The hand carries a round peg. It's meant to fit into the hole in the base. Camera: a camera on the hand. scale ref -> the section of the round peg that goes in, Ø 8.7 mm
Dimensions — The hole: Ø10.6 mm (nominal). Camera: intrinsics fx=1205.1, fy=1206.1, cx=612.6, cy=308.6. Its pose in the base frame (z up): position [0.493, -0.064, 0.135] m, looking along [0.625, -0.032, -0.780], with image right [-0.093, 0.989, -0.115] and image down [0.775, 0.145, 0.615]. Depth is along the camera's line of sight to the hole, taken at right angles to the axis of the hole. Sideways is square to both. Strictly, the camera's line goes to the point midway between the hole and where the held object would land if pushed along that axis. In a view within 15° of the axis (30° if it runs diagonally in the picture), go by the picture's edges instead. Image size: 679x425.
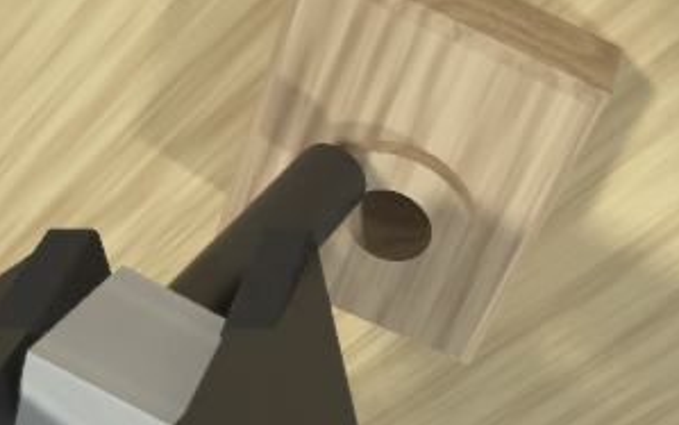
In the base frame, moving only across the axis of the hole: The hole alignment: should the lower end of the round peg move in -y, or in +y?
+y
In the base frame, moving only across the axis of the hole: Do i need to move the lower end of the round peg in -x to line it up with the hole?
No
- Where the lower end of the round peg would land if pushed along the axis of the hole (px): (336, 168)
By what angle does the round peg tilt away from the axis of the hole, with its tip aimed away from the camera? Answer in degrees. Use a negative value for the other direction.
+0.7
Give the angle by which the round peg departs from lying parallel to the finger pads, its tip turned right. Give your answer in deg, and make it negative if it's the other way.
+13.3
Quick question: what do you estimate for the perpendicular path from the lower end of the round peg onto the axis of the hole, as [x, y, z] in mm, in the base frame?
[7.2, 6.3, 0.0]
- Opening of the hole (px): (389, 226)
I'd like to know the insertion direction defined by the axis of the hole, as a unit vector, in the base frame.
[0.00, 0.00, -1.00]
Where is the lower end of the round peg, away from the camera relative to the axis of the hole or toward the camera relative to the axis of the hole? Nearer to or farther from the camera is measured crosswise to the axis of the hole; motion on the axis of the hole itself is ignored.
Toward
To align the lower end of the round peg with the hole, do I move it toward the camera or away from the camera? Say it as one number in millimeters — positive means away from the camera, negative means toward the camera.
+4.1
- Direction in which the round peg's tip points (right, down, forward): [0.23, -0.54, 0.81]
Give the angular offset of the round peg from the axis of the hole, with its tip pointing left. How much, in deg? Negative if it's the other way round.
-8.1
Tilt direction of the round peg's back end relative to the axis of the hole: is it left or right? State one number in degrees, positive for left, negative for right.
+8.1
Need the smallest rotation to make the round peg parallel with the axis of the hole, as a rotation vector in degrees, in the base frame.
[-7, 4, 0]
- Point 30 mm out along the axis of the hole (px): (313, 389)
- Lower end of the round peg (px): (331, 177)
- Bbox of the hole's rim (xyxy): [346, 189, 431, 261]
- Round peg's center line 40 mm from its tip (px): (146, 375)
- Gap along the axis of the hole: 1.8 mm
